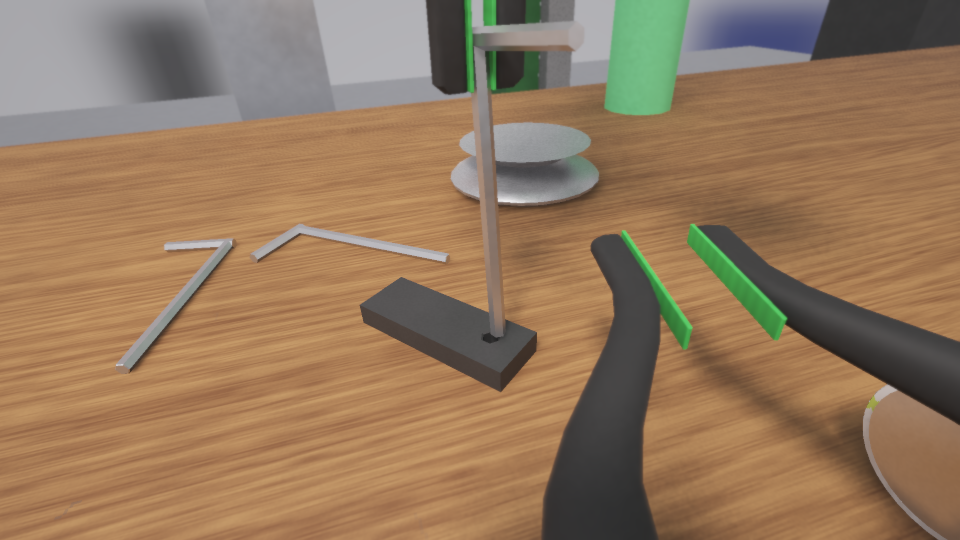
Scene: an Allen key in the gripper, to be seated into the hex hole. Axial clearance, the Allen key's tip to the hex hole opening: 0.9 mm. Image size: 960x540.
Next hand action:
Tilt the Allen key's tail end 2 degrees right and 3 degrees towards the camera, pivoting on its bottom. Twist it 16 degrees counterclockwise, as seen from its tail end. Move the Allen key 2 mm left. Then slide it straight in.
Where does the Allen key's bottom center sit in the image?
[498, 333]
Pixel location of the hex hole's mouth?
[490, 336]
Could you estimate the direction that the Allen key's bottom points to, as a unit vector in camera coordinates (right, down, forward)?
[0.08, 0.87, 0.49]
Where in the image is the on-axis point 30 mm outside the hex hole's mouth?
[487, 247]
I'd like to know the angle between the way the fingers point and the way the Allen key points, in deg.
6 degrees
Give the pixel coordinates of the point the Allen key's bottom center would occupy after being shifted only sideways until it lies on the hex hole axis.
[490, 334]
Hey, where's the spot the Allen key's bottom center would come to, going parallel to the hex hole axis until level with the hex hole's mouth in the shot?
[498, 335]
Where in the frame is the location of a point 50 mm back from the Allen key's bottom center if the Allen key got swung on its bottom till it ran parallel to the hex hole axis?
[494, 168]
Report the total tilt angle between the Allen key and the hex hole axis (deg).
4 degrees
